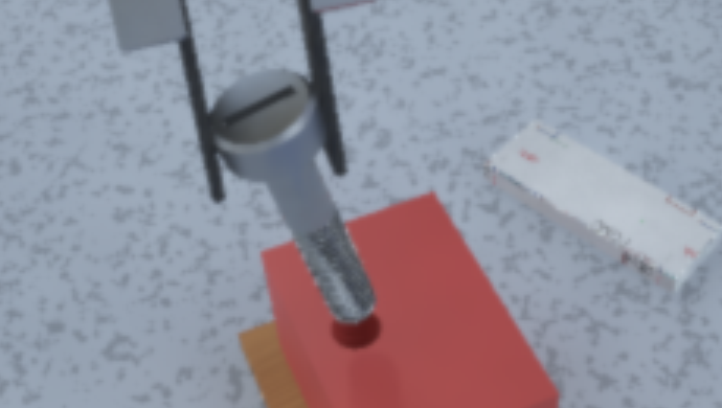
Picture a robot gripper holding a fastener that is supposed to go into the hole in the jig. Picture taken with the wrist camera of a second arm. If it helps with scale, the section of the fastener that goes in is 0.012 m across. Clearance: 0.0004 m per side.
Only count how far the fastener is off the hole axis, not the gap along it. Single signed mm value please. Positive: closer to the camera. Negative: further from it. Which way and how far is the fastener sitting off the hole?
3

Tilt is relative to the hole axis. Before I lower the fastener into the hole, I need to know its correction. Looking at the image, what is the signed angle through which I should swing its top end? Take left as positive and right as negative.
-11°

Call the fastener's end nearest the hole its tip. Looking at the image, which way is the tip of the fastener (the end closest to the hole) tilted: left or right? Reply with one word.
right
